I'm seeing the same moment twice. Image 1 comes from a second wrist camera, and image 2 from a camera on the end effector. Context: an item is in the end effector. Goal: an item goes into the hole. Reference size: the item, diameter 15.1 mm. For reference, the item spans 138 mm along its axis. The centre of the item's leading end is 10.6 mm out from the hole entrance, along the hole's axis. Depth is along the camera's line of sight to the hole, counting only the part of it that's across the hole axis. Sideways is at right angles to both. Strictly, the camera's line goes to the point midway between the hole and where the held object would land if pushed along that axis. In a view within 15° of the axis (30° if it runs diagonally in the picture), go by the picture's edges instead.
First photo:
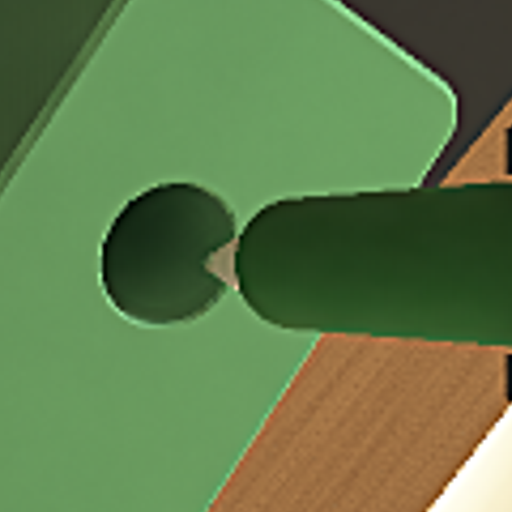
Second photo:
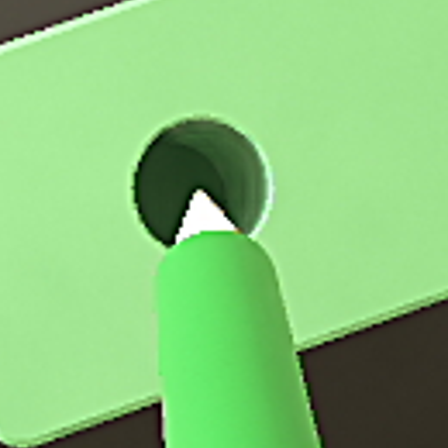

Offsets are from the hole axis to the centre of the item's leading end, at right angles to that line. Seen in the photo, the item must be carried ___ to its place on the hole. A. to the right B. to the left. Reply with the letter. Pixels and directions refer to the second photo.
A
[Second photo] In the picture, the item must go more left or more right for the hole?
More right
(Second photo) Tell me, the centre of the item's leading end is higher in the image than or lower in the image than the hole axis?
Lower
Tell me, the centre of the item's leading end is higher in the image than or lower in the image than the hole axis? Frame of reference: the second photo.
Lower
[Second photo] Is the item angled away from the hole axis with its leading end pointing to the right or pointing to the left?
Right
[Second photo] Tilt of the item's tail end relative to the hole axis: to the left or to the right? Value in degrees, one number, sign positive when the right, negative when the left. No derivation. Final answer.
-3
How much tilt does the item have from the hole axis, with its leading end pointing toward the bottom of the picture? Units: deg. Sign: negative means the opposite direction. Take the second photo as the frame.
-21
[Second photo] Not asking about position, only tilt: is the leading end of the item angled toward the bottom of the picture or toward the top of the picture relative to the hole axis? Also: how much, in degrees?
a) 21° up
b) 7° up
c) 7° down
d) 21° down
a
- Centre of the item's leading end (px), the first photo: (209, 263)
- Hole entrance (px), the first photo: (170, 255)
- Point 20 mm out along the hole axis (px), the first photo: (240, 304)
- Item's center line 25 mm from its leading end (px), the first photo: (270, 263)
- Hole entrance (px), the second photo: (201, 188)
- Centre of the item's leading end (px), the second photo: (200, 197)
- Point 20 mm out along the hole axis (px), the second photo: (220, 180)
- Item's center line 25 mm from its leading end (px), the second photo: (210, 260)
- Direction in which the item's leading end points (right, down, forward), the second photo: [0.00, -0.41, 0.91]
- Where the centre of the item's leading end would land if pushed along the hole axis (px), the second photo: (191, 200)
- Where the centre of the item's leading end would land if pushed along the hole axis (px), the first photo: (172, 238)
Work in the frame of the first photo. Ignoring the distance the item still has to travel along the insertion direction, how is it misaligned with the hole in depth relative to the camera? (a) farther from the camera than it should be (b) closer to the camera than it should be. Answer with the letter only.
b
